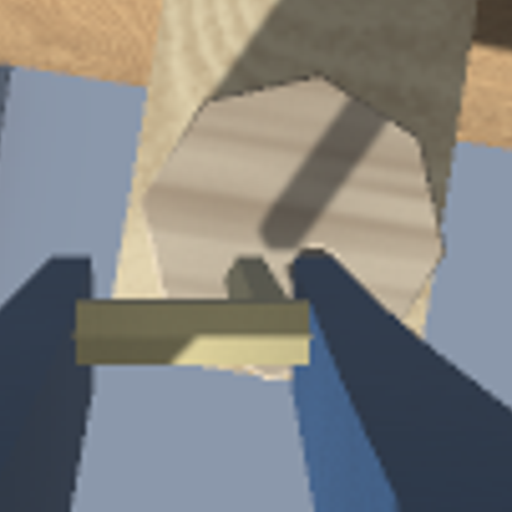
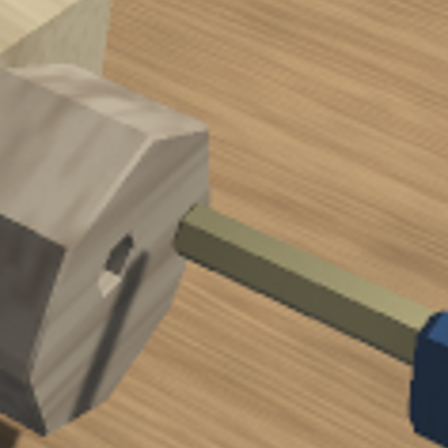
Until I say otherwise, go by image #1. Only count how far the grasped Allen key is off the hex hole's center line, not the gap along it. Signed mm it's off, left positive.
9 mm
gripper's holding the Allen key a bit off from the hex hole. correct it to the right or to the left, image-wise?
to the right
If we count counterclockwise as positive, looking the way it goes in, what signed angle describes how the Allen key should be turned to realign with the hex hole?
-9.6°
